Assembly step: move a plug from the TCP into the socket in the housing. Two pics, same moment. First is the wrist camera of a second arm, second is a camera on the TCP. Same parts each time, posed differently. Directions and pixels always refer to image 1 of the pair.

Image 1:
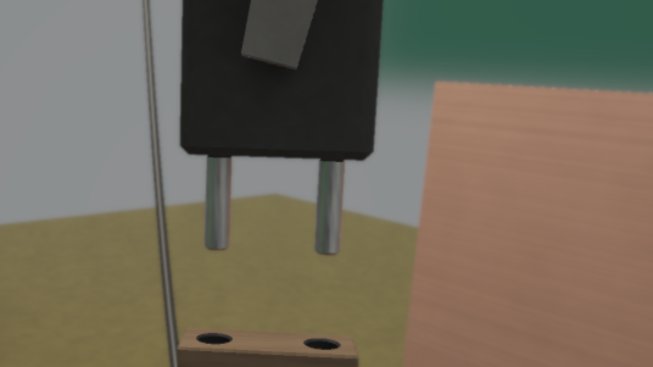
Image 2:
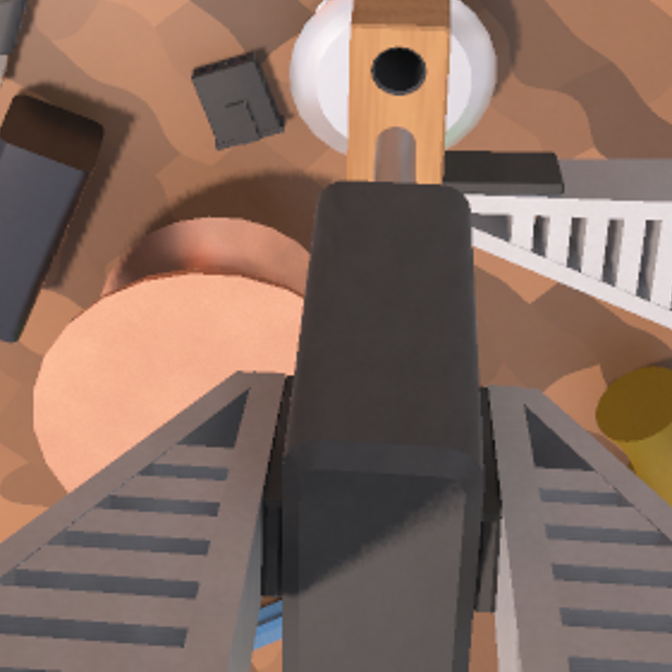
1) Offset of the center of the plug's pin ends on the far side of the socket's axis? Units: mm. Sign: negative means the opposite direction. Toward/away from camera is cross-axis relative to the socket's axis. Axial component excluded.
0
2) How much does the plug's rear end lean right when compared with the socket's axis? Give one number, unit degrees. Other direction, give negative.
0
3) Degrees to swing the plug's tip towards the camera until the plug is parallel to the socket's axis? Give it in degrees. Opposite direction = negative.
0
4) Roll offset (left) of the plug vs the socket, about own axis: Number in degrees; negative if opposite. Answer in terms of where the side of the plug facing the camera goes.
0
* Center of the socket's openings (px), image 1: [267, 341]
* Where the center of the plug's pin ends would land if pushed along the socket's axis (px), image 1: [267, 341]
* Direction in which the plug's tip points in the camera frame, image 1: [-0.03, 0.99, 0.16]

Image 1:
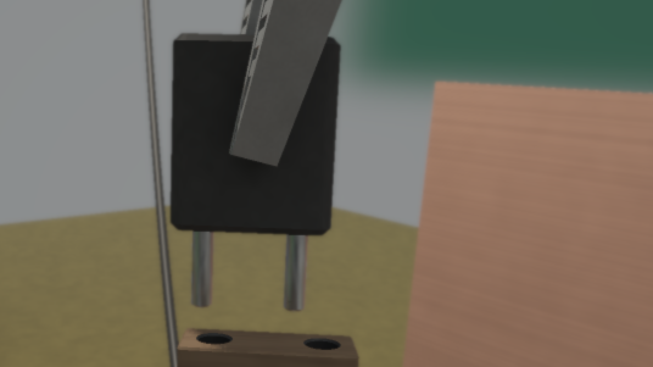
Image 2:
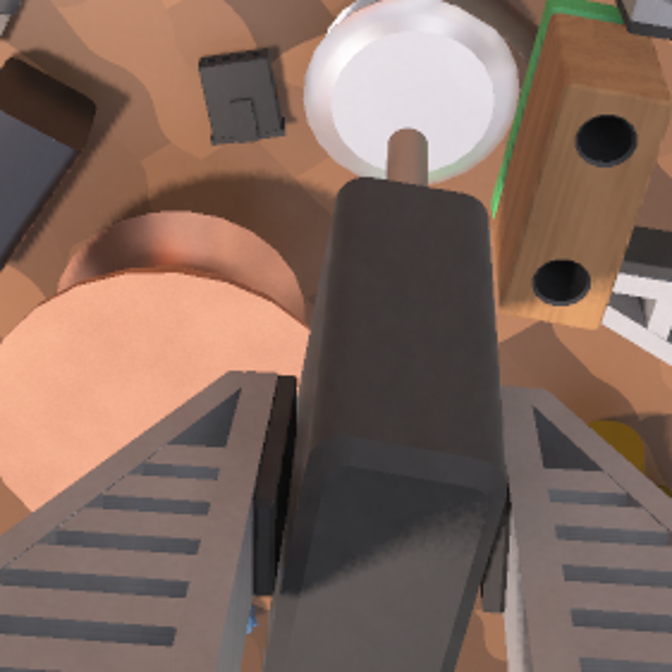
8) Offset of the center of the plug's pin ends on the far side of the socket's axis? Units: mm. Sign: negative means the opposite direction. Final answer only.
20
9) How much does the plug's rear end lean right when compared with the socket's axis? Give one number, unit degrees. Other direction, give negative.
0
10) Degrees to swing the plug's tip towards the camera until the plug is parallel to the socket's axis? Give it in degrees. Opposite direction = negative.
0
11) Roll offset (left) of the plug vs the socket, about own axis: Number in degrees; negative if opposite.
-1
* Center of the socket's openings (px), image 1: [267, 341]
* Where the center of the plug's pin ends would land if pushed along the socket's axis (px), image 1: [247, 309]
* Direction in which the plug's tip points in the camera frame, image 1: [-0.03, 0.99, 0.16]

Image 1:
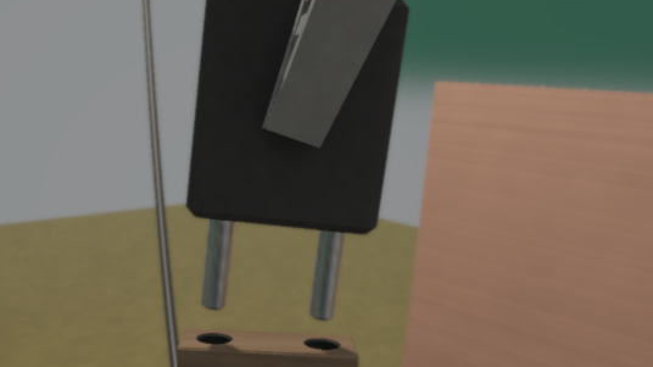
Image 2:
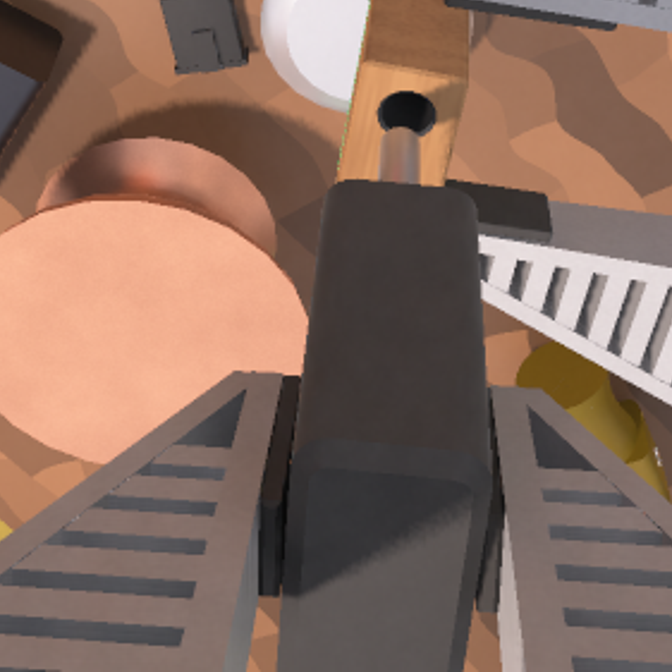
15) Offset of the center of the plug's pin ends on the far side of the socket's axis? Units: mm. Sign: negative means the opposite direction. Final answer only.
0
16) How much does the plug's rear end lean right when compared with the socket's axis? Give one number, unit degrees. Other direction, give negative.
4
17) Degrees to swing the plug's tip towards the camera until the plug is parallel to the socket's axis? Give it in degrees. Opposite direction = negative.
1
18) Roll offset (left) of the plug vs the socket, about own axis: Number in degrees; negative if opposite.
-5
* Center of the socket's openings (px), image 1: [267, 341]
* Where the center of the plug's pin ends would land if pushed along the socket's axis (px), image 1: [265, 341]
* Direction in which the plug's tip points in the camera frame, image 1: [-0.11, 0.98, 0.19]
